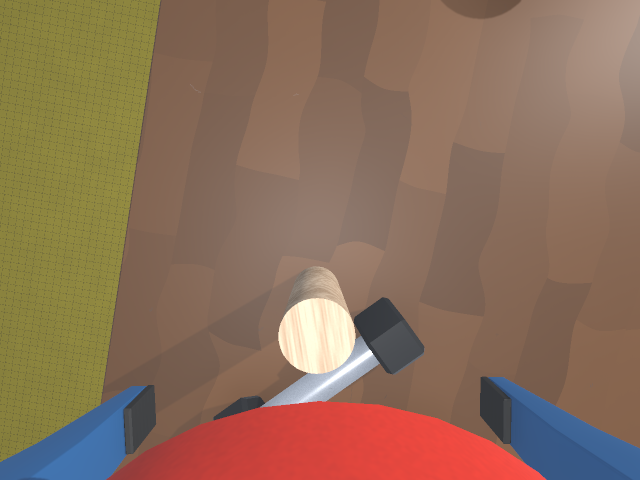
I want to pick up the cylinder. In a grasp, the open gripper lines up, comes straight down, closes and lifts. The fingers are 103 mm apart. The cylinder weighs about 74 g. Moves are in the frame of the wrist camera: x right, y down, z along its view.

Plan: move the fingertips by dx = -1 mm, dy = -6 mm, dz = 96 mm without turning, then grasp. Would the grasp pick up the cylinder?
Yes.

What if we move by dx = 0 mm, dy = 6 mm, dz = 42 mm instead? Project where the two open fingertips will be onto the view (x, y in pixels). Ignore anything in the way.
[202, 371] and [434, 366]

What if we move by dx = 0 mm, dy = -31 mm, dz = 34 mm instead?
[195, 290] and [441, 285]

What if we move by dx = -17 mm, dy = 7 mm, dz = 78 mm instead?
[194, 348] and [381, 343]

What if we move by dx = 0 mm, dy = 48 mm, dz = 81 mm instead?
[227, 419] and [410, 414]

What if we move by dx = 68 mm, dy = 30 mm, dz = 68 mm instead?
[350, 398] and [547, 393]

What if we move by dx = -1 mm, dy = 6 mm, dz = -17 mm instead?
[121, 457] and [504, 446]

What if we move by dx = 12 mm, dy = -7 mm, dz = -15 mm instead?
[174, 404] and [549, 394]
